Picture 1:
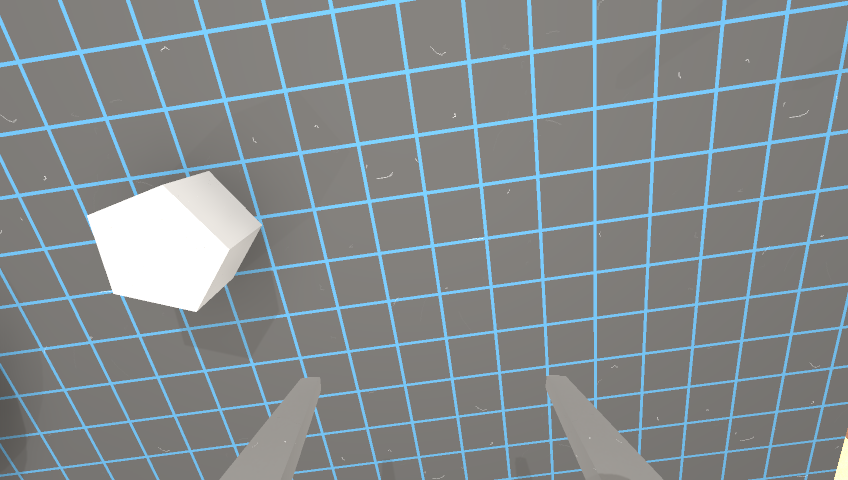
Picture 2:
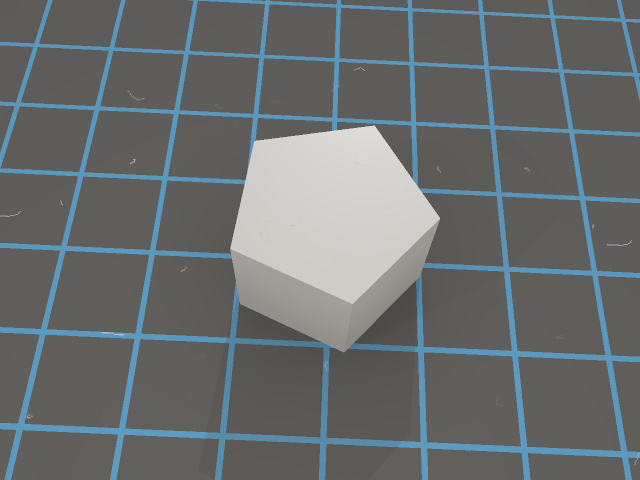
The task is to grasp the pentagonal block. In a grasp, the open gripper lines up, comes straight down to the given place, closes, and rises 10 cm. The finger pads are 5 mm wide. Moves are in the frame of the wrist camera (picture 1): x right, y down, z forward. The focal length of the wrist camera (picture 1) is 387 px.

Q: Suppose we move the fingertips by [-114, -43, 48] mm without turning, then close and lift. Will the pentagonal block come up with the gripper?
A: Yes.
